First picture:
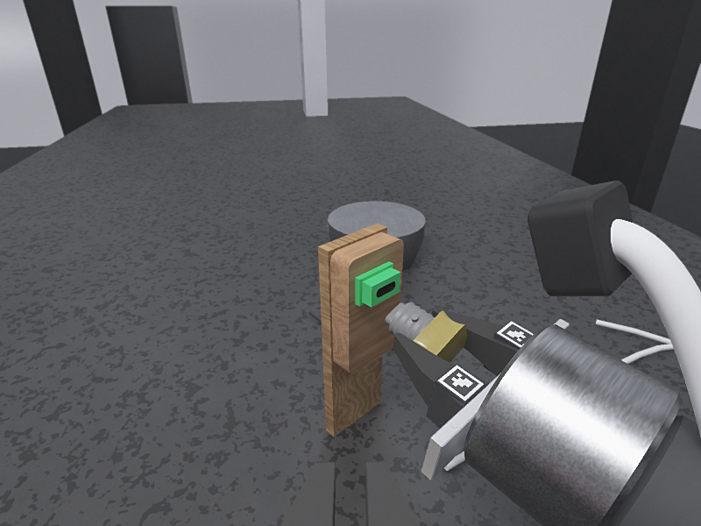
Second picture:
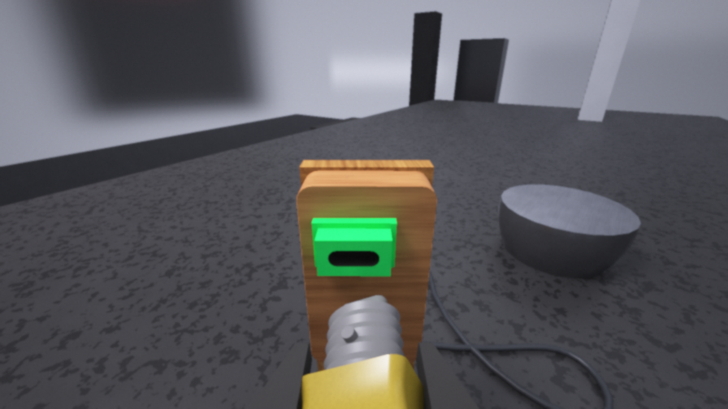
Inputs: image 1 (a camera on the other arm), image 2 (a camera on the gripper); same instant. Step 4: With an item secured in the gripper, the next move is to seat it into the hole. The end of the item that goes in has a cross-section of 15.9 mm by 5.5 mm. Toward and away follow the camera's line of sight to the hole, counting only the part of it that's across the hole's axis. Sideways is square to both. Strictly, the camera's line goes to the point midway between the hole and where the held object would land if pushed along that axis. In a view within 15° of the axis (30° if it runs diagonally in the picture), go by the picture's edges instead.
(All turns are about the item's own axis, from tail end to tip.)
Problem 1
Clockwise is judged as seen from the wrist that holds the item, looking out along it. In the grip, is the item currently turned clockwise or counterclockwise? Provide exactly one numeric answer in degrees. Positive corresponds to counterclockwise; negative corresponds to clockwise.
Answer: 23
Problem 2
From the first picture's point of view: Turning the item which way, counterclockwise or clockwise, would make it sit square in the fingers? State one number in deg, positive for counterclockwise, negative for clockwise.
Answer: -23
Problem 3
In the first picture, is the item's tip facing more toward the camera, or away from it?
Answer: away
